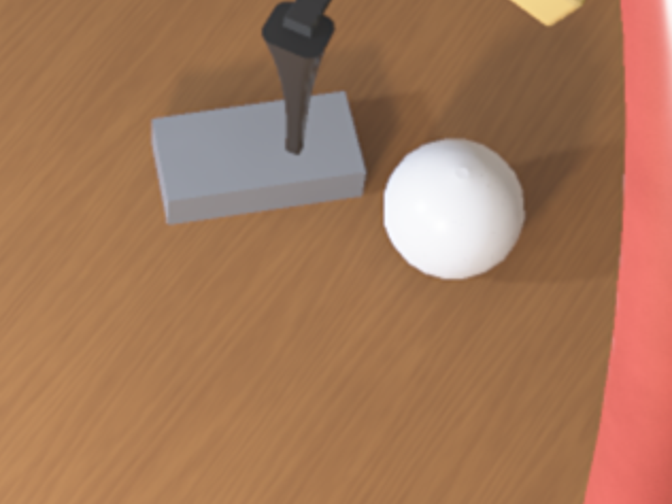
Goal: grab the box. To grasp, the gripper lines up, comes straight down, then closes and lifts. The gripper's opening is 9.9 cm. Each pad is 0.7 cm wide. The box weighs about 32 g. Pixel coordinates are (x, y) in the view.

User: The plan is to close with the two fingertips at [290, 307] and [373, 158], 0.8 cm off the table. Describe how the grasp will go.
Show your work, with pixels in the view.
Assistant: Way in: clear.
The fingers overlap it by 1.7 cm from their tips.
They only catch its edge, so the first finger pushes it aside.
Answer: A finger catches its edge, and pushes it aside.
